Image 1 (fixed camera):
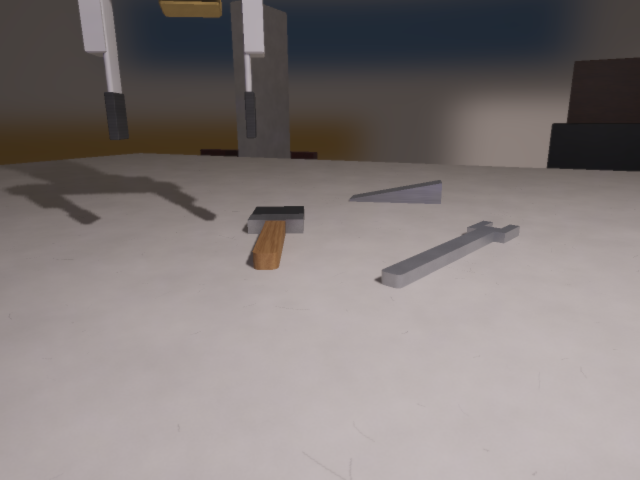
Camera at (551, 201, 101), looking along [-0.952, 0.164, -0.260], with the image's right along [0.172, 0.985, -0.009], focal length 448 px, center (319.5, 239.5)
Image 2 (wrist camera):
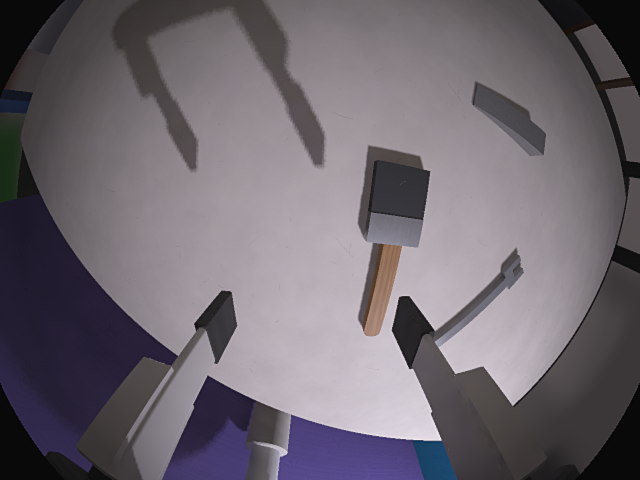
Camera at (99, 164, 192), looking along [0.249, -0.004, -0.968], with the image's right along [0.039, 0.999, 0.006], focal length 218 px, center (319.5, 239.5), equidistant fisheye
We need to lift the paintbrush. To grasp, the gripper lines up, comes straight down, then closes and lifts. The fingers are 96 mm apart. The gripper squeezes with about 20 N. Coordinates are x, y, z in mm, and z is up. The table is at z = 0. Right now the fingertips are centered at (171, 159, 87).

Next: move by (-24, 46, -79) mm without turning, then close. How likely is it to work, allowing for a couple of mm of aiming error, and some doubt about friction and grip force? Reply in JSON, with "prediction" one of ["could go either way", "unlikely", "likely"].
{"prediction": "unlikely"}
